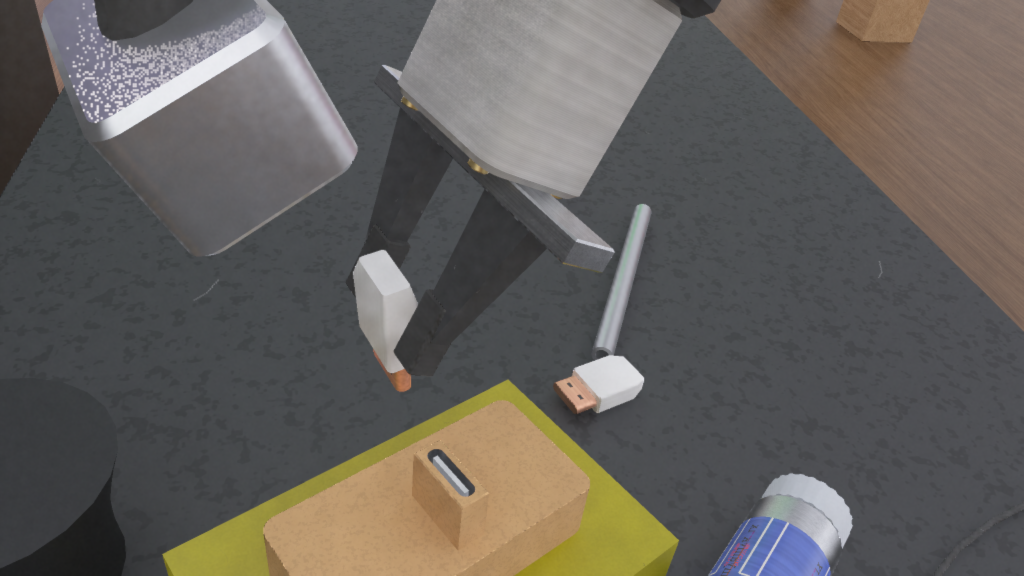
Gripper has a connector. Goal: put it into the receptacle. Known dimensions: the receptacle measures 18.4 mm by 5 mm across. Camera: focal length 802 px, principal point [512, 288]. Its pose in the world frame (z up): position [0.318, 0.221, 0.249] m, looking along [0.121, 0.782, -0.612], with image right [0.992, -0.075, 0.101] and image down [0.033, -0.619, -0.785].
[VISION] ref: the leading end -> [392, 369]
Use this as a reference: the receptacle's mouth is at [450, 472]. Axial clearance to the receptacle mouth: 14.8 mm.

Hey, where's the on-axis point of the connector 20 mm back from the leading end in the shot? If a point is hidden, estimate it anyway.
[388, 319]
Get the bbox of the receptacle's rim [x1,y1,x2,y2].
[427, 449, 475, 496]
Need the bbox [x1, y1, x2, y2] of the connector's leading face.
[373, 347, 411, 392]
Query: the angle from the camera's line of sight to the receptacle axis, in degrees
39.0
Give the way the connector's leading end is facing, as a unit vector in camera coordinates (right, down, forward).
[-0.05, 0.73, 0.69]
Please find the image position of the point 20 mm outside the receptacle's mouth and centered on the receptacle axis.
[455, 421]
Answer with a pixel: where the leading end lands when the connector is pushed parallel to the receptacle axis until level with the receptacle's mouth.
[391, 405]
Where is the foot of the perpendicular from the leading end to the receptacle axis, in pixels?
[453, 435]
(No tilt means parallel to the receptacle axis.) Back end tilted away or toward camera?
toward
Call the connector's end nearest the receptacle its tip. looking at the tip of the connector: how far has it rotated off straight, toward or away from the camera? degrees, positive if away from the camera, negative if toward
+5.3°
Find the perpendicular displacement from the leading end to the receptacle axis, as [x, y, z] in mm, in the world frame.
[16.8, -24.0, 0.0]
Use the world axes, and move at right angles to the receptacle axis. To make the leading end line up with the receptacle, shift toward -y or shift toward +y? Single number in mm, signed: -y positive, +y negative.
+24.0
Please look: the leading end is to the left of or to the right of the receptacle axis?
Left
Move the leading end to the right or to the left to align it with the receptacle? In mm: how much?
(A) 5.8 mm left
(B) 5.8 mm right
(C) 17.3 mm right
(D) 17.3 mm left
C
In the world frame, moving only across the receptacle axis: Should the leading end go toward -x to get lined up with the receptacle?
No
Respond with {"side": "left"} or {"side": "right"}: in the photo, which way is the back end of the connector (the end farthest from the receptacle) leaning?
{"side": "left"}
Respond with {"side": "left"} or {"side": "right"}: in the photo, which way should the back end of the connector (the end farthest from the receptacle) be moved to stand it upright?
{"side": "right"}
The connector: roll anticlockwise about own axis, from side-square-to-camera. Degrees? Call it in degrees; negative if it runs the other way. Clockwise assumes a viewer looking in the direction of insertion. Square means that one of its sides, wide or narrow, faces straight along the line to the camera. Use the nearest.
+20.8
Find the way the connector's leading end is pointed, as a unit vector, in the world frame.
[0.06, 0.09, -0.99]
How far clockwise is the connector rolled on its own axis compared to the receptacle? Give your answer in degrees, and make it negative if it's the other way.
+8.2
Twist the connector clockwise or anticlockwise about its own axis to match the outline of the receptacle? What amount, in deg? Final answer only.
8.2° anticlockwise
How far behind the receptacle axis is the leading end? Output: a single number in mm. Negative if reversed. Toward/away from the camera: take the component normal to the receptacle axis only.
+23.7
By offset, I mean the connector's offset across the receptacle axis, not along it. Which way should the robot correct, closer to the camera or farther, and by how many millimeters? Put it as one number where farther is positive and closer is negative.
-23.7 mm
